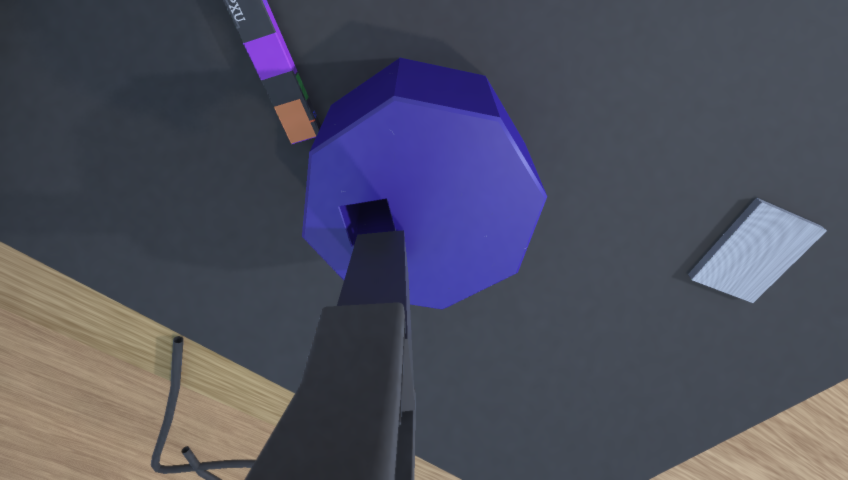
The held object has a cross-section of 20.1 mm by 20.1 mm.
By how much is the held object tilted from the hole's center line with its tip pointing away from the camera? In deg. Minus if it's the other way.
18
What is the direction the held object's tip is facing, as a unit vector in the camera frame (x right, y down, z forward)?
[-0.05, -0.27, 0.96]
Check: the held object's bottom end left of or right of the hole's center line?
Right
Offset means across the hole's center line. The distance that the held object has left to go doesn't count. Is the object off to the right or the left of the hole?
It's off to the right.
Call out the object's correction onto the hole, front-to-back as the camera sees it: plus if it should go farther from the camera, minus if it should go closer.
-11.8 mm
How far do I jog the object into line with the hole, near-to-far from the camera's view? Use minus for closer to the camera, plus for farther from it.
-11.8 mm
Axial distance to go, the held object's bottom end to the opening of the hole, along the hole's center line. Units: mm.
4.7 mm
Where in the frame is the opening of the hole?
[368, 223]
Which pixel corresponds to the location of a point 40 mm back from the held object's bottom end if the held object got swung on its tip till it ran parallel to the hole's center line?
[375, 317]
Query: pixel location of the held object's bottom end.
[383, 254]
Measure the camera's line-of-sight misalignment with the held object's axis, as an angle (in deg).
18 deg
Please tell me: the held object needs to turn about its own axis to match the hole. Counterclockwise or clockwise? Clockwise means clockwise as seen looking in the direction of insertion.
Counterclockwise
